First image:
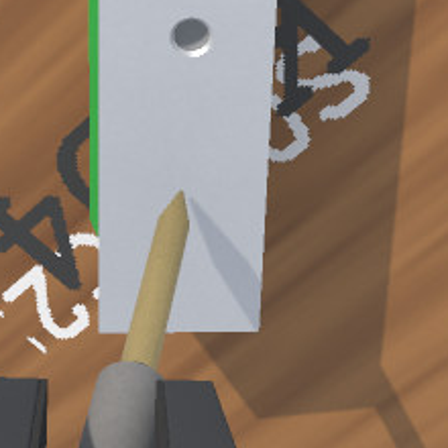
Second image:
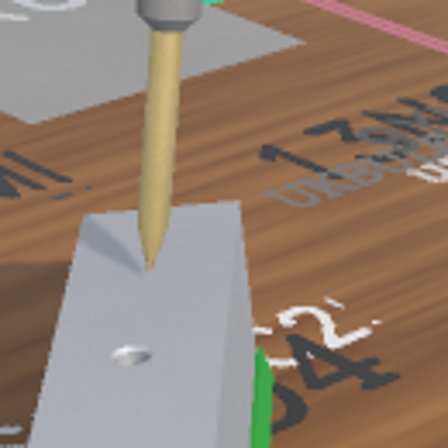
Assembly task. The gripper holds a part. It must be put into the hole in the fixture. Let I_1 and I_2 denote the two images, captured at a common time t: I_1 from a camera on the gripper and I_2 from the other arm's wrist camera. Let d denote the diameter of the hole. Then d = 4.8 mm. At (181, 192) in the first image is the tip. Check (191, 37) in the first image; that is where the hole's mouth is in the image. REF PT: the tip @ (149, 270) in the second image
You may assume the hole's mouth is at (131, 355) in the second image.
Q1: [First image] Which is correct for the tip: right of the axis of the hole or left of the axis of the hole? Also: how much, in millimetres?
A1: left, 3.0 mm
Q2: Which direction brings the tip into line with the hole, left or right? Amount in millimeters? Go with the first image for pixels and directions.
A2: right, 3.0 mm
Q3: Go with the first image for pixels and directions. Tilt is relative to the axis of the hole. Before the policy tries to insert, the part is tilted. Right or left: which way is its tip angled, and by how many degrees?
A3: Right, 11.4 degrees
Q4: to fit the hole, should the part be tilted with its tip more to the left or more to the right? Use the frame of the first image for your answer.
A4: left
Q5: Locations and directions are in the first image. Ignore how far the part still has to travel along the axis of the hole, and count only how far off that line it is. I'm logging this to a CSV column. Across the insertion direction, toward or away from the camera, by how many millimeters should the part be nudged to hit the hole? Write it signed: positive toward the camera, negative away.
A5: 23.3
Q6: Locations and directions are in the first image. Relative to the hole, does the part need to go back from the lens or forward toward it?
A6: Forward toward the lens, 23.3 mm.
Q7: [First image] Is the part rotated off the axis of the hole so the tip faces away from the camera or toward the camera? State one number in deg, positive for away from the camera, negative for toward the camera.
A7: -5.6
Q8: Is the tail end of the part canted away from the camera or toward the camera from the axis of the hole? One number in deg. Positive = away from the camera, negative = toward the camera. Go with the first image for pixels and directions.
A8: 5.6
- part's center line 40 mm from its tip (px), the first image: (125, 417)
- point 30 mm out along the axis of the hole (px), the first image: (202, 158)
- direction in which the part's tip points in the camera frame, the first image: [0.17, -0.48, 0.86]
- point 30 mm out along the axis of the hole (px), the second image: (99, 140)
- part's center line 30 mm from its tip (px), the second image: (165, 56)
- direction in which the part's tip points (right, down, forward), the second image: [-0.06, 0.89, 0.45]
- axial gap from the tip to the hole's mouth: 1.3 mm
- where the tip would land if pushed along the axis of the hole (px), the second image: (150, 279)
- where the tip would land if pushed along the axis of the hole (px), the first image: (180, 186)
